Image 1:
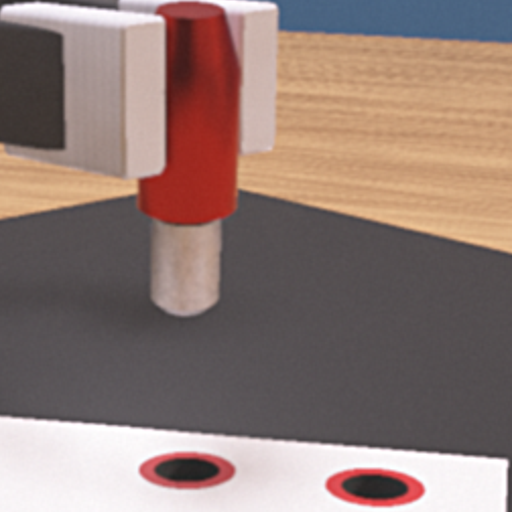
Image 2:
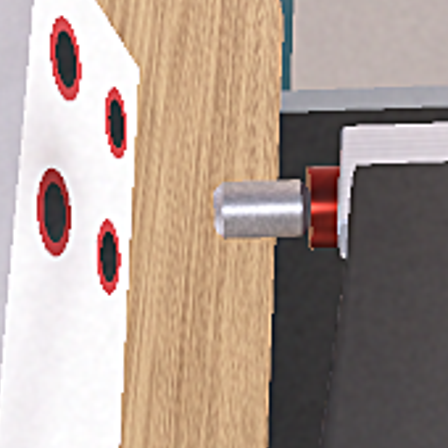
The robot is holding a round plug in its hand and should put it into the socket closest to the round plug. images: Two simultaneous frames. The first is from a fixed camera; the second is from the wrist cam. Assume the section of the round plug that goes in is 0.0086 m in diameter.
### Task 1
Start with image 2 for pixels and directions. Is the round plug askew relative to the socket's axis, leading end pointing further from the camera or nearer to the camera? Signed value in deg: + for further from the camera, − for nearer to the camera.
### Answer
-9
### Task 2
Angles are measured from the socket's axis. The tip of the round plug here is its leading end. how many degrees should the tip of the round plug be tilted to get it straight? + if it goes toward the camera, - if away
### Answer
-9°
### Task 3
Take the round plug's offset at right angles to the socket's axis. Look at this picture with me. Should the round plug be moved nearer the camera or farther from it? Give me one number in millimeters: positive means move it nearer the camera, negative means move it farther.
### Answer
+1 mm
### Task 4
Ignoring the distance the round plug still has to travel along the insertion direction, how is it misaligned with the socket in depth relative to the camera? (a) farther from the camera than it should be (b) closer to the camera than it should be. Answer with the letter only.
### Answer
a
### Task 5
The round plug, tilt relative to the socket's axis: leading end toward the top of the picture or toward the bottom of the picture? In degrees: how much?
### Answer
0 degrees
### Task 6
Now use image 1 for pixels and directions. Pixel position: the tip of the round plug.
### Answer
(184, 305)
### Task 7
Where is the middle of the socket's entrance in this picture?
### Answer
(186, 470)
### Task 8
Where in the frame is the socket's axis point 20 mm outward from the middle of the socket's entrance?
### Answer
(187, 328)
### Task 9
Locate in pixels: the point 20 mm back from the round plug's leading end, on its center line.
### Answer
(187, 158)
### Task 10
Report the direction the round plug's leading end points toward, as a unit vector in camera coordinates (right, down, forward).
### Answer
[-0.01, 0.89, 0.45]
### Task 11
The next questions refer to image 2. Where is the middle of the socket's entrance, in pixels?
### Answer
(54, 212)
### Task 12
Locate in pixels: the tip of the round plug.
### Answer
(215, 210)
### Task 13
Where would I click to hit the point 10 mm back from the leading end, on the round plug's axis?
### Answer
(282, 208)
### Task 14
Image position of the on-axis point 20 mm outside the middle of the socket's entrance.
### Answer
(189, 207)
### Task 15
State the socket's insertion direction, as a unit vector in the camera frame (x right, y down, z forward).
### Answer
[-1.00, 0.04, -0.02]
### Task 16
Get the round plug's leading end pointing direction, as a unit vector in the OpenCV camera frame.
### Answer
[-0.98, 0.04, -0.17]
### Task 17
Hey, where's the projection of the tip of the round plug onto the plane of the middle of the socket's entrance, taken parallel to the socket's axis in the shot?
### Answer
(57, 216)
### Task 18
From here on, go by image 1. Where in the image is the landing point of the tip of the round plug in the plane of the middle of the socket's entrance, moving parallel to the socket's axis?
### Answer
(183, 473)
